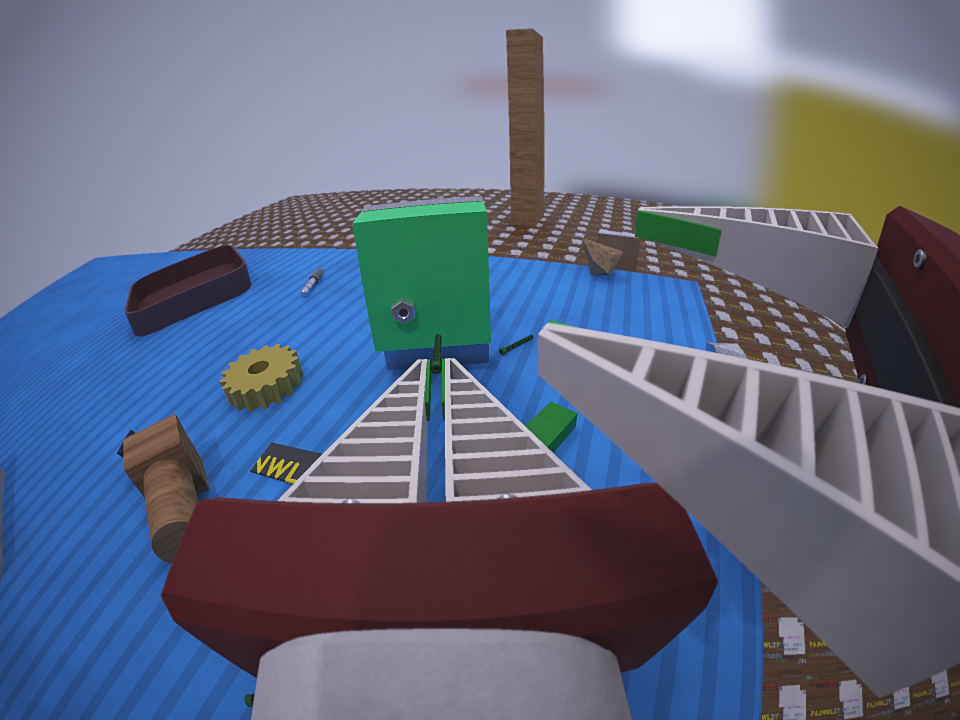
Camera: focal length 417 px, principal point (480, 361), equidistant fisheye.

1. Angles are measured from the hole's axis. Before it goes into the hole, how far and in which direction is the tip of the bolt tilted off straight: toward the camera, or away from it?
1.8° away from the camera
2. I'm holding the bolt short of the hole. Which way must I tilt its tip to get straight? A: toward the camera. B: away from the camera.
A
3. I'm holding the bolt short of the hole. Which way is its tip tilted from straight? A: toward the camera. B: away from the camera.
B
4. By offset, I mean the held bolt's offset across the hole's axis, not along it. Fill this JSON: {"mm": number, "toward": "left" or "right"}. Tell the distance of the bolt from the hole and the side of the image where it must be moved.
{"mm": 17, "toward": "left"}
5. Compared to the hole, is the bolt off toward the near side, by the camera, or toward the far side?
Toward the far side, 2 mm.
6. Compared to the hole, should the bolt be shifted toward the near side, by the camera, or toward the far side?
Toward the near side, 2 mm.
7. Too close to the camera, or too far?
Too far.
